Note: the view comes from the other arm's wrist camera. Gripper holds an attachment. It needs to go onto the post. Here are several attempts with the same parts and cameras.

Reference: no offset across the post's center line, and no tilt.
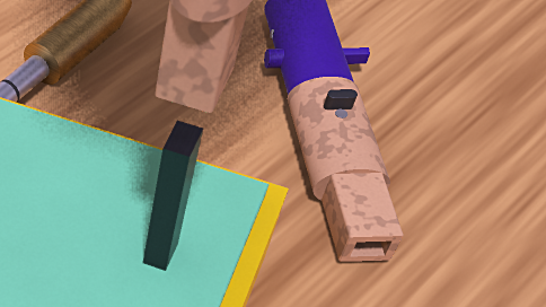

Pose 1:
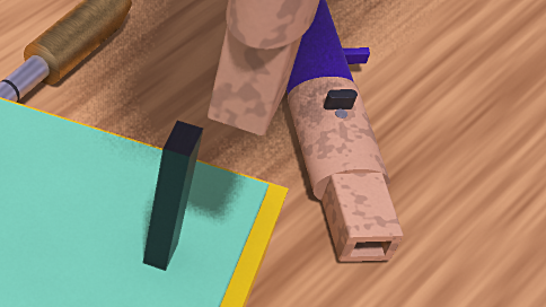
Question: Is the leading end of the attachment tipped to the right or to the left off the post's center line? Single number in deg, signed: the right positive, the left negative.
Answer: 0

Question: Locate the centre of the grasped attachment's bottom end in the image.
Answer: (246, 104)

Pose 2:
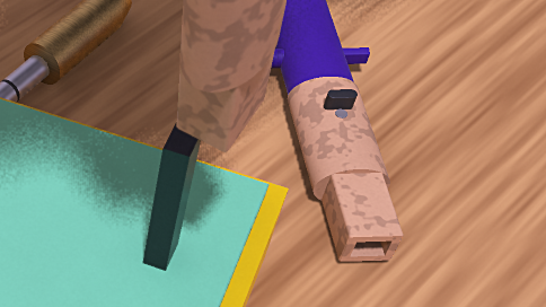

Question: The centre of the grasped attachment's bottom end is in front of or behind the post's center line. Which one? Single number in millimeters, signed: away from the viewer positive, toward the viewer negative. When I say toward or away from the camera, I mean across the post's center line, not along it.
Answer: -1.1

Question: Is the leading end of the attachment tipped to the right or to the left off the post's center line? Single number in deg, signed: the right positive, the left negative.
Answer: 3

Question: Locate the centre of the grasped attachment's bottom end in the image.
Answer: (220, 113)

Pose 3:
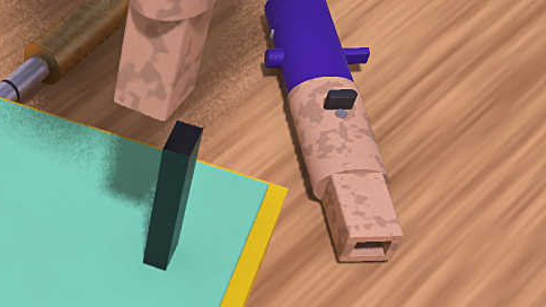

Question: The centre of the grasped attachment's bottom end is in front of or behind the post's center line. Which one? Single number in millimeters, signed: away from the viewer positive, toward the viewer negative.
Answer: 1.2

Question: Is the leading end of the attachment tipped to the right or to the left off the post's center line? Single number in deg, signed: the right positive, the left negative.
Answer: -2

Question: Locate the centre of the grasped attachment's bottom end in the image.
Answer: (154, 95)

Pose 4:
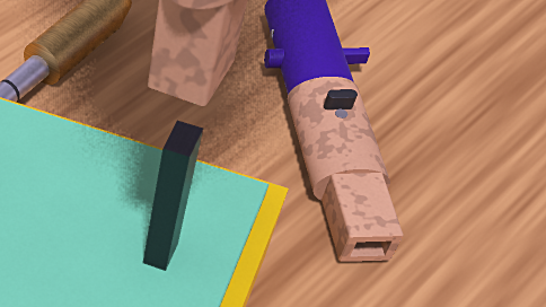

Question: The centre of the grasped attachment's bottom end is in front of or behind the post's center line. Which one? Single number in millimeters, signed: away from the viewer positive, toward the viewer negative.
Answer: -4.2

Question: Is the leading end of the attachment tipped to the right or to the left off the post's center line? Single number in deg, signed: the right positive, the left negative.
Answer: 1

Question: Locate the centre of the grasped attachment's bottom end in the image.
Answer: (191, 73)

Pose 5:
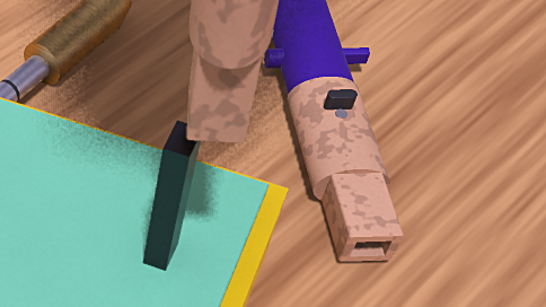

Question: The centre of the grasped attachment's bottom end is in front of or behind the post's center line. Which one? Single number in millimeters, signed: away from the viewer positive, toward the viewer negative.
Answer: 1.8

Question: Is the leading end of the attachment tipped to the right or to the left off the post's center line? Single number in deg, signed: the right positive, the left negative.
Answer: 3

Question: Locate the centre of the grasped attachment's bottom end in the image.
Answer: (216, 115)

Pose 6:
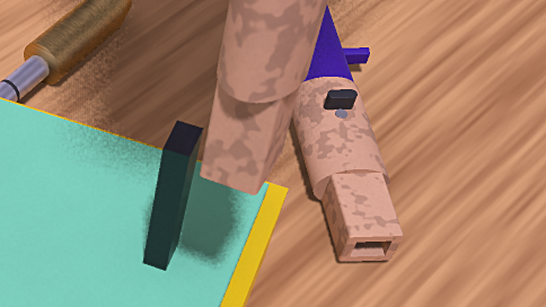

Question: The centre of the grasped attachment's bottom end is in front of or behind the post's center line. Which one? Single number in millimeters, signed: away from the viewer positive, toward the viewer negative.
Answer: -8.3

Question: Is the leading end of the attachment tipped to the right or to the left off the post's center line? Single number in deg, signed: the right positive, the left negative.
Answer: 2

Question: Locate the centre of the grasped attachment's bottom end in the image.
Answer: (240, 164)
